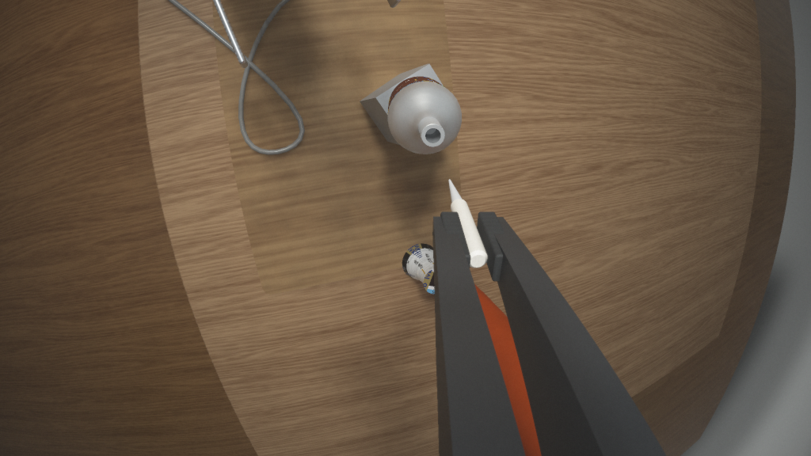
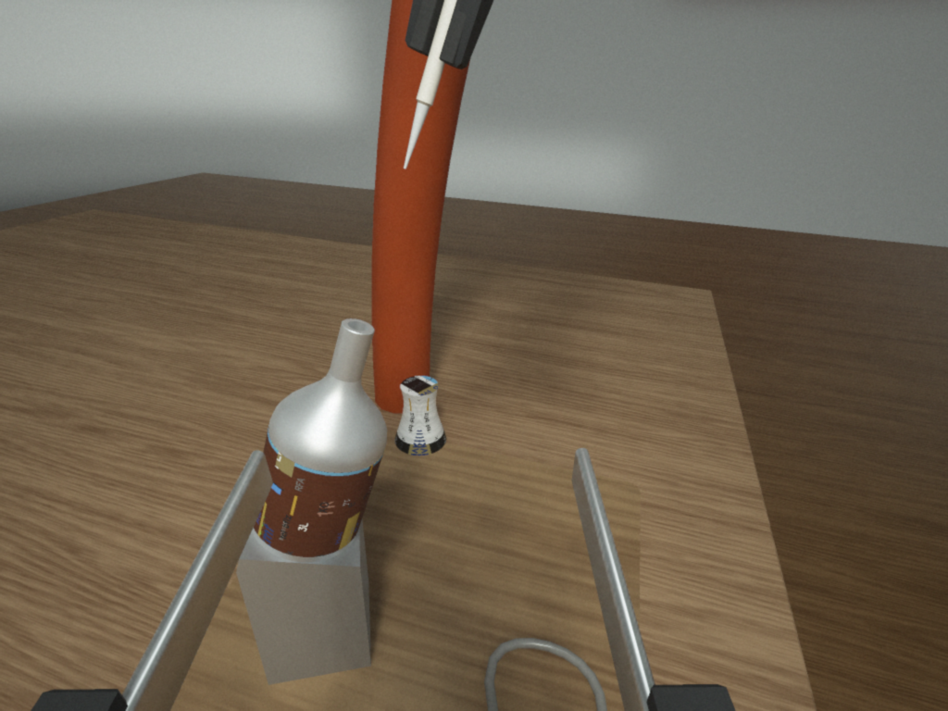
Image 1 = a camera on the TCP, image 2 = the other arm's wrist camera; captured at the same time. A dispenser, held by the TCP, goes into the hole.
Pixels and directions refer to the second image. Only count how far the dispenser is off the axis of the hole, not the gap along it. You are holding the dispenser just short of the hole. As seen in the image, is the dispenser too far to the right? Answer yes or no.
Yes

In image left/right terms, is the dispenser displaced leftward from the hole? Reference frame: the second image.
No

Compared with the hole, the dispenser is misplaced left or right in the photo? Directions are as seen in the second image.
Right

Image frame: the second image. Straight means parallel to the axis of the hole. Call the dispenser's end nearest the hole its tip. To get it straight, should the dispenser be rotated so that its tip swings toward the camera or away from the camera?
Away from the camera

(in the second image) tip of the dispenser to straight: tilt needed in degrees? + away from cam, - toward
+2°

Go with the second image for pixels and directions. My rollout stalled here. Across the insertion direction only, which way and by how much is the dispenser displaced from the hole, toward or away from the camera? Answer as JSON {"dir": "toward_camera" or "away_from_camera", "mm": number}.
{"dir": "away_from_camera", "mm": 3}
